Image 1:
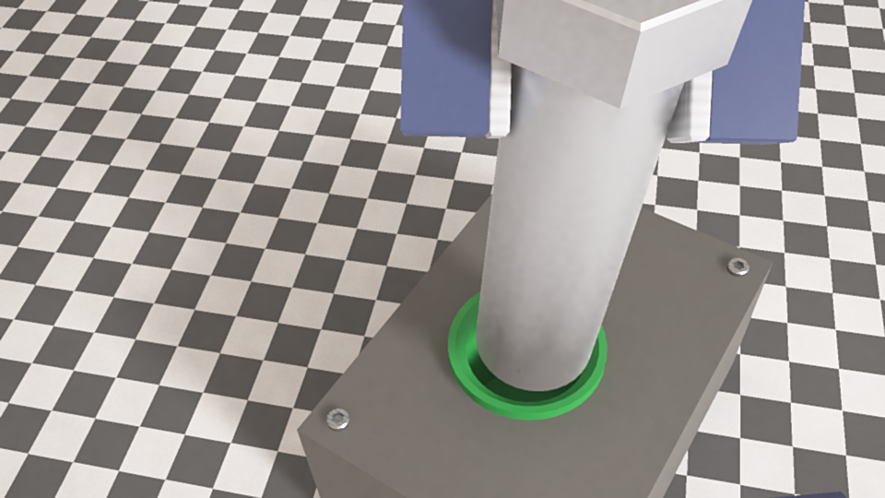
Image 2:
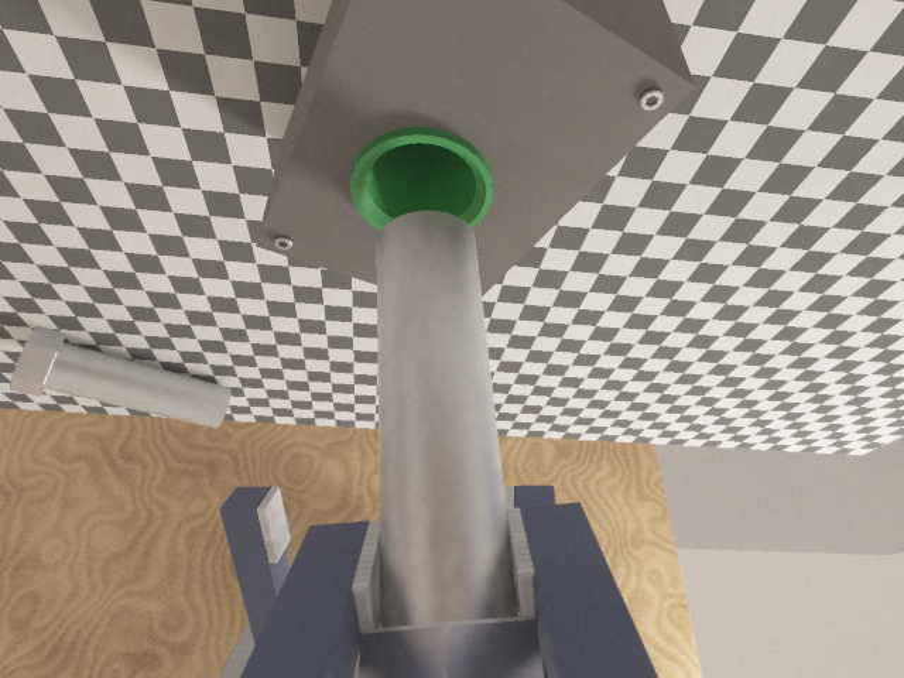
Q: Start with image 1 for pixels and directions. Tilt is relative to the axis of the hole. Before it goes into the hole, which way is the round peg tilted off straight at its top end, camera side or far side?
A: Camera side
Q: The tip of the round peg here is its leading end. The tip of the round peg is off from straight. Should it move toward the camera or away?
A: toward
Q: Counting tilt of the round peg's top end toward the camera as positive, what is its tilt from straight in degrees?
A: 4°
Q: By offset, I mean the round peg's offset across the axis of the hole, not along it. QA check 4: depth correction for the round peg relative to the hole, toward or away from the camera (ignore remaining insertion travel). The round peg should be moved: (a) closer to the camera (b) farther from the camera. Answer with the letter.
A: b
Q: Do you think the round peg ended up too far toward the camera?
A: Yes
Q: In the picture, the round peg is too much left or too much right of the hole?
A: Too much right
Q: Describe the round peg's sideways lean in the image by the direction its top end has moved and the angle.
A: Right, 4°
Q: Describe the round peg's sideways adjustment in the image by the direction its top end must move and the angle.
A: Left, 4°
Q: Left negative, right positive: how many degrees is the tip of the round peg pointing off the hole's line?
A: -4°
